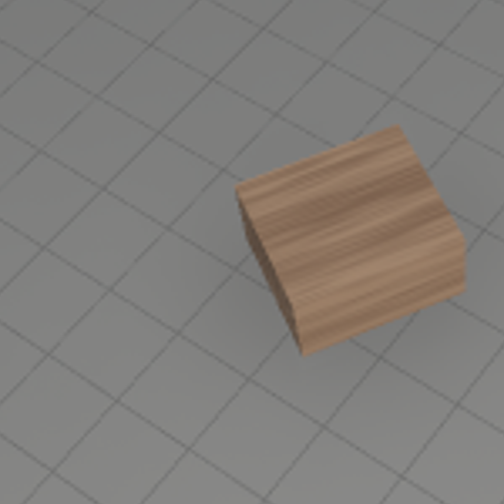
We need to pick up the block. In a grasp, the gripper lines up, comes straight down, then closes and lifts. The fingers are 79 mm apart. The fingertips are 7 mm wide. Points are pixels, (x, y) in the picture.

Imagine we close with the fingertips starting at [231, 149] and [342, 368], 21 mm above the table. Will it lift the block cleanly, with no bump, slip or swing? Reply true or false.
true
